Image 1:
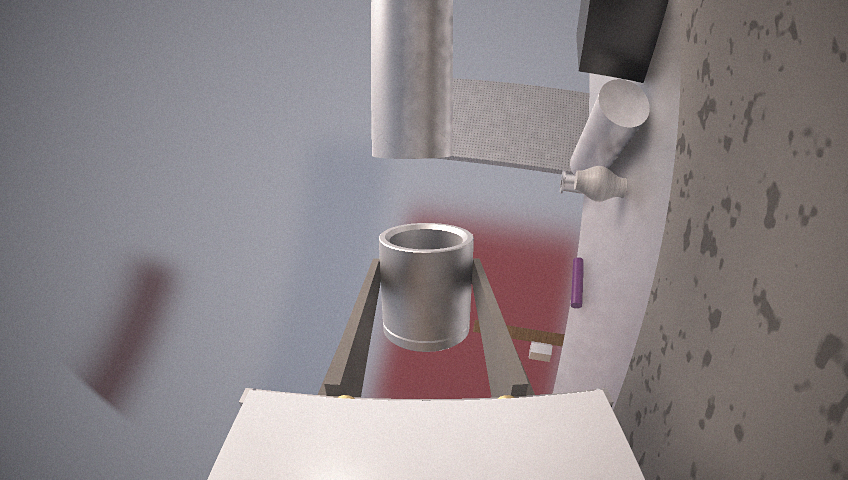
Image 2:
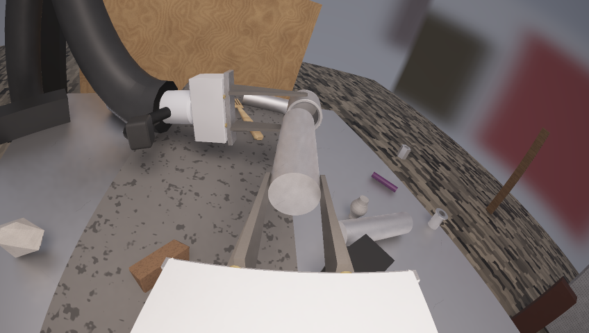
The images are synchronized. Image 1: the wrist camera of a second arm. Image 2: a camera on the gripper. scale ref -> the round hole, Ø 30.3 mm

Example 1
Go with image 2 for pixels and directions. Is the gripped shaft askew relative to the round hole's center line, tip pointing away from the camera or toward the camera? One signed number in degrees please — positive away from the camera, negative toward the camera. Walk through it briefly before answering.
If it were straight, the gripped shaft would be seen about 21° from end-on
It's seen about 21° from end-on
Its rear end leans 21 - 21 = 0°
Answer: 0
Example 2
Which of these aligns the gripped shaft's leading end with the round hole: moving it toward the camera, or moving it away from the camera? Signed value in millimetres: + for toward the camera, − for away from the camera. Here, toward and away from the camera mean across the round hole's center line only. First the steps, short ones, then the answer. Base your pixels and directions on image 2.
Image 2: tip at (298, 123), round hole at (304, 116)
Image 1: tip at (412, 154), round hole at (426, 235)
Let g be the gap along the axis, d the offset away from image 2's camera, and s the offset to the right in image 2
s ≈ -6.0 mm
In image 2 it looks 6.0 mm out along the axis: 0.33 g + 0.94 d + 0.03 s = 6.0
In image 1 it looks 30.1 mm out along the axis: 0.95 g + 0.01 d + 0.3 s = 30.1
Solving: g = 33.6 mm, d = -5.2 mm
Answer: -5.2
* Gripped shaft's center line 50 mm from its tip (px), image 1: (412, 23)
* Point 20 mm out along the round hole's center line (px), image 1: (426, 187)
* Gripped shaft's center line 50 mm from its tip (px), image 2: (296, 146)
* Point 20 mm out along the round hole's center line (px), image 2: (304, 123)
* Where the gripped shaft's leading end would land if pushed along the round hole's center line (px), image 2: (298, 111)
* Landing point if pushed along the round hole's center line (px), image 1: (413, 240)
